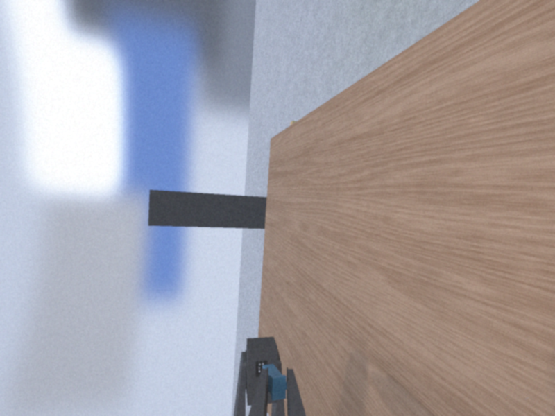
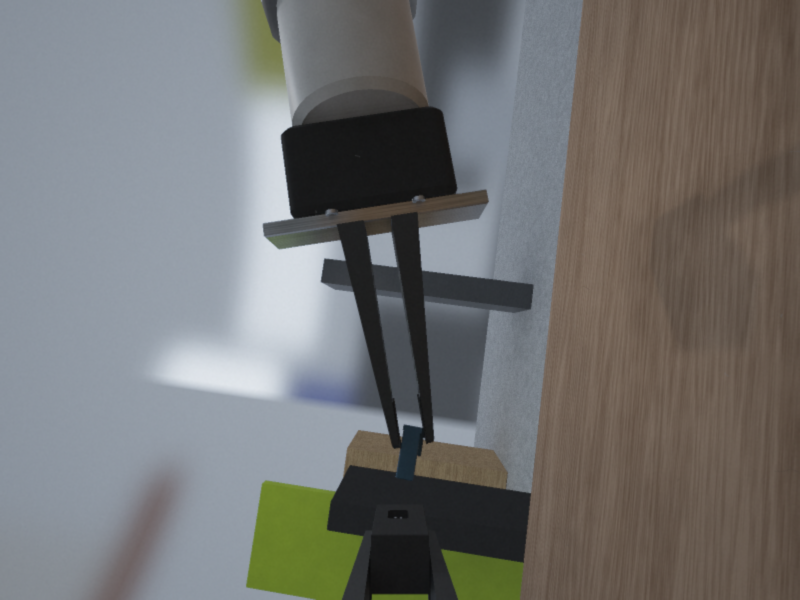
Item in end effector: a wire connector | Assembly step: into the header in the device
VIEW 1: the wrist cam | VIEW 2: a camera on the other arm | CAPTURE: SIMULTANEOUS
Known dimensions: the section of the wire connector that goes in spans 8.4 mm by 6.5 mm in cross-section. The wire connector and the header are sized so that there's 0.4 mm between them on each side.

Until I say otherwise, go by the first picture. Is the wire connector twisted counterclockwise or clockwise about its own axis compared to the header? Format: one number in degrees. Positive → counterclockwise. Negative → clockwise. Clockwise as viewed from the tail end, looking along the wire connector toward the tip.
-2

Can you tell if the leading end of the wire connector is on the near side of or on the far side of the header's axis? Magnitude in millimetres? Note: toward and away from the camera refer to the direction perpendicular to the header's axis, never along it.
2.5 mm to the near side

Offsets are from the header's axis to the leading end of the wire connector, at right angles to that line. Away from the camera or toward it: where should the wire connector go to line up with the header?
Away from it

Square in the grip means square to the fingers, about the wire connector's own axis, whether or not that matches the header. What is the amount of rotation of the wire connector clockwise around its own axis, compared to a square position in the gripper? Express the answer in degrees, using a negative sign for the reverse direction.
1

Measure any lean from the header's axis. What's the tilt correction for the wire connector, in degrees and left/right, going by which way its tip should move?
11° right

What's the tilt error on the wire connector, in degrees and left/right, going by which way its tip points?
11° left
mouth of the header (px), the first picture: [261, 368]
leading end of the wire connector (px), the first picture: [268, 372]
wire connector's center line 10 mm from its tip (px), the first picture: [273, 380]
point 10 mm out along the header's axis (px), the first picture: [263, 377]
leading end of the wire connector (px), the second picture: [404, 478]
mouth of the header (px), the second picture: [398, 514]
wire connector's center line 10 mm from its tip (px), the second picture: [409, 449]
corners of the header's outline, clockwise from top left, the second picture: [388, 510], [408, 510], [408, 518], [387, 518]
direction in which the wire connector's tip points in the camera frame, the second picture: [-0.17, 0.94, -0.28]
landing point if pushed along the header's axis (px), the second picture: [404, 511]
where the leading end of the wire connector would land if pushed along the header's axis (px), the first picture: [265, 362]
